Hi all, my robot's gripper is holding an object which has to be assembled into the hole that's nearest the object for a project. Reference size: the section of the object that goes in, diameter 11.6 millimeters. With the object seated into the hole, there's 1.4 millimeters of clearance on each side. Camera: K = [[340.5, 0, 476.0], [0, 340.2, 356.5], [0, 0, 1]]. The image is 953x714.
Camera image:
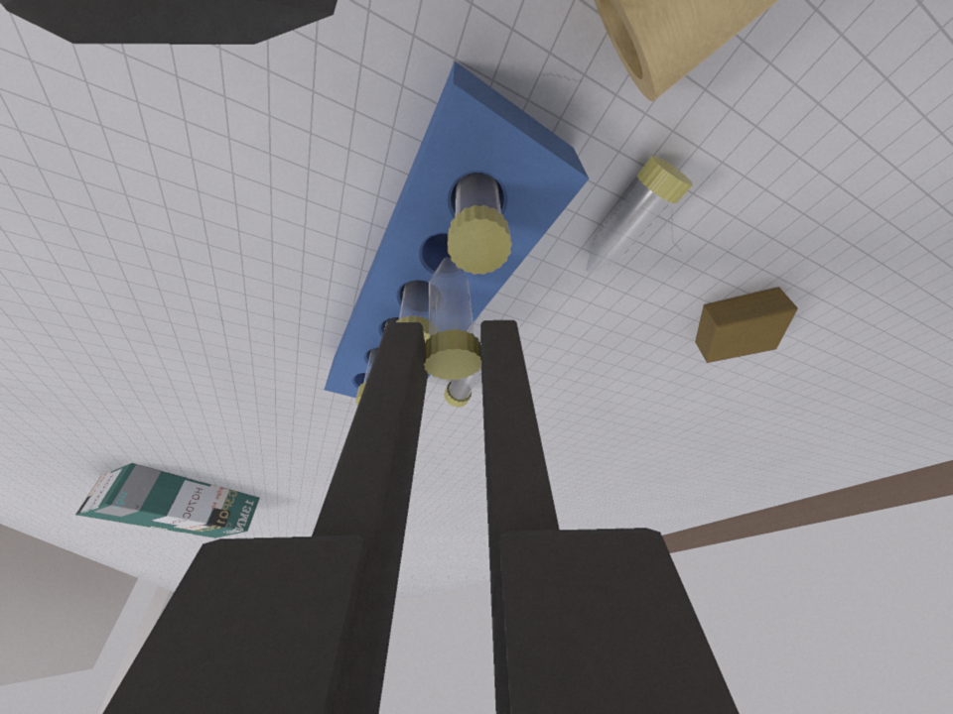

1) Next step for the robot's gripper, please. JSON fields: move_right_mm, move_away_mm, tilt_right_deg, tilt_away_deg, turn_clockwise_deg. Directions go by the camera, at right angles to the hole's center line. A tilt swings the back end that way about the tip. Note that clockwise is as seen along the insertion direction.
{"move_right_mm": -0.8, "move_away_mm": -1.4, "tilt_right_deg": -4, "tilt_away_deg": -5, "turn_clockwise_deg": 0}
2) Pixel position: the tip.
(447, 260)
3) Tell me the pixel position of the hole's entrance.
(445, 256)
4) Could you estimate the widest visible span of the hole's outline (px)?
47 px
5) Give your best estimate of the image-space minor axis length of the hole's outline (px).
40 px
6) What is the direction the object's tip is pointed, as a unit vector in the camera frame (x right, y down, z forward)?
[-0.08, -0.83, 0.54]
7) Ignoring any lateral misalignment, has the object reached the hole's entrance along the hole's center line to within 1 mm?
Yes
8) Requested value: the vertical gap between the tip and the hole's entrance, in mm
0 mm
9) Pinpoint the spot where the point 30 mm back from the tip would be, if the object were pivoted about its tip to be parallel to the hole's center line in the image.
(443, 332)
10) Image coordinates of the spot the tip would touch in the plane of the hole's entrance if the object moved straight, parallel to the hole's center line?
(447, 260)
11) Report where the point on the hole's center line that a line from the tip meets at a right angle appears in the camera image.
(445, 256)
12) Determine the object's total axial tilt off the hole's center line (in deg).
6.6 degrees
